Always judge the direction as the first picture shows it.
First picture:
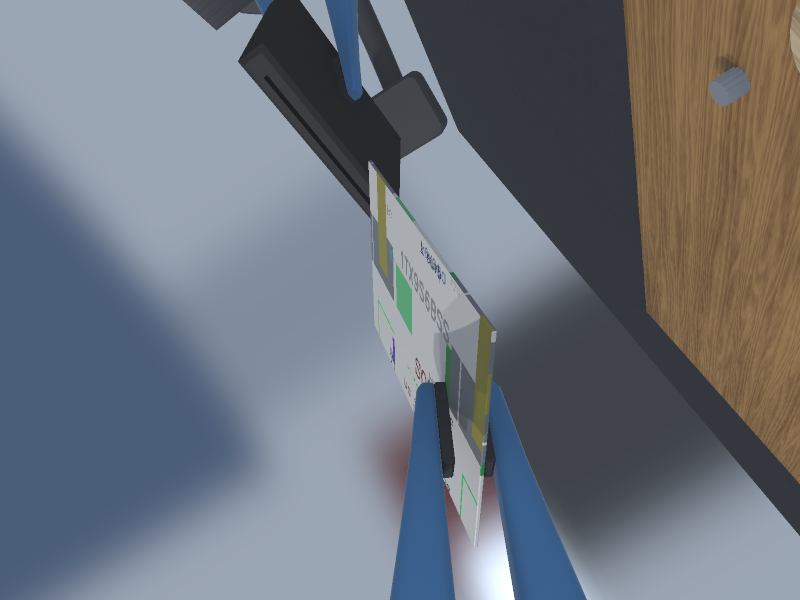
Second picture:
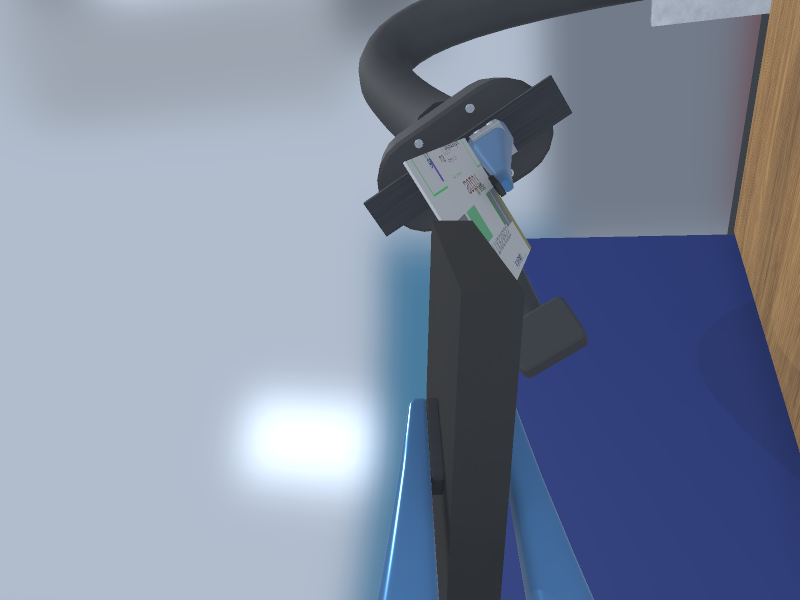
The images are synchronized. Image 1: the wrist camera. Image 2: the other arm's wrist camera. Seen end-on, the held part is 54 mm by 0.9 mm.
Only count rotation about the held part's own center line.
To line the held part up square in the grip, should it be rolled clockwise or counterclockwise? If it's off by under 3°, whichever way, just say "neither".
neither
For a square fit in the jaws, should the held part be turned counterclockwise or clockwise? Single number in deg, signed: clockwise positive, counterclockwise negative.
1.1
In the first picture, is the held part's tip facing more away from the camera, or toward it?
away
